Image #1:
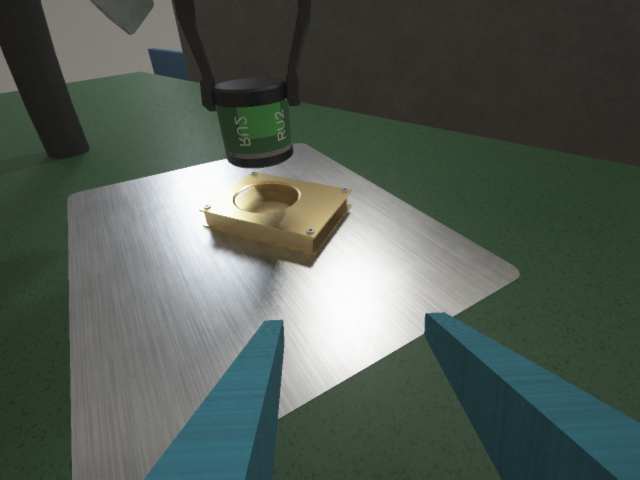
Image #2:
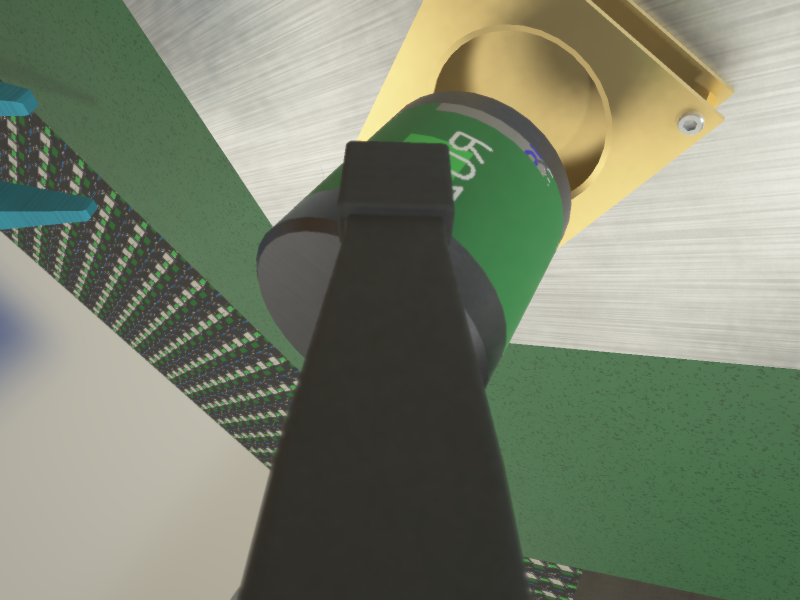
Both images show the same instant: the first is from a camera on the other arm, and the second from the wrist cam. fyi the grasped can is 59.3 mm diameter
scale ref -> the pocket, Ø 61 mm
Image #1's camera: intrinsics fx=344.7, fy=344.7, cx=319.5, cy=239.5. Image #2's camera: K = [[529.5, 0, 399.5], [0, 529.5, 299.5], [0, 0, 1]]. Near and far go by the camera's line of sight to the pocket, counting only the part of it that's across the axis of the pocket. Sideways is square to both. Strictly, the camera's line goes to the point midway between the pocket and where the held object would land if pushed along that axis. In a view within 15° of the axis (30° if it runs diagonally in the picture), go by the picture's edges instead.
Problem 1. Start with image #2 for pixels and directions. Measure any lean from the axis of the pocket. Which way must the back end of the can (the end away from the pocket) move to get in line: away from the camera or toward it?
Away from the camera
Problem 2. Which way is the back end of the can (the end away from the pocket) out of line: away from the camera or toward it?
Toward it
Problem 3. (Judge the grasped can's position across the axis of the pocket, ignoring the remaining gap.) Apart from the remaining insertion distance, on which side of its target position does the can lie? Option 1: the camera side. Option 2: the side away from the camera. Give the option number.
1
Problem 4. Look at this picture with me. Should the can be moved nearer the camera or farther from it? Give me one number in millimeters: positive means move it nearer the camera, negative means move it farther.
-2.6 mm
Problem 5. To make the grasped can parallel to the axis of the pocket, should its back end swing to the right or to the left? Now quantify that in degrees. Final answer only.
1° left
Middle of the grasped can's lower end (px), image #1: [260, 157]
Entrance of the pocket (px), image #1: [266, 195]
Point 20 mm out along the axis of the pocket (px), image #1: [264, 176]
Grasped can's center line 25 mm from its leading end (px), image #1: [256, 128]
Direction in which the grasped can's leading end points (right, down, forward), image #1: [0.06, 0.83, 0.55]
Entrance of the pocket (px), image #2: [511, 127]
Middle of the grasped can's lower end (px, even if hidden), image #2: [470, 188]
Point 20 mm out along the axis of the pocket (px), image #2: [486, 158]
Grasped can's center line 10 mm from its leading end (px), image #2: [455, 207]
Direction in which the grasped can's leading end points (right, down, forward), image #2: [0.48, -0.65, 0.59]
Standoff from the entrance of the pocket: 37.9 mm
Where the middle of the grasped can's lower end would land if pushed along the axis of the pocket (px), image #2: [520, 126]
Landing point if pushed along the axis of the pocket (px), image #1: [265, 194]
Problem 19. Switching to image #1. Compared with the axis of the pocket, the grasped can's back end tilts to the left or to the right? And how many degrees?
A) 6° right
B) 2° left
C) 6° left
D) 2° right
B
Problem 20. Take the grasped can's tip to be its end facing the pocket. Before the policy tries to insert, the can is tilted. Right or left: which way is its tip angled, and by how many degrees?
Right, 2 degrees
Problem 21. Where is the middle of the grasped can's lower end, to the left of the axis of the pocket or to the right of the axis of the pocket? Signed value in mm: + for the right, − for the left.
-1.1
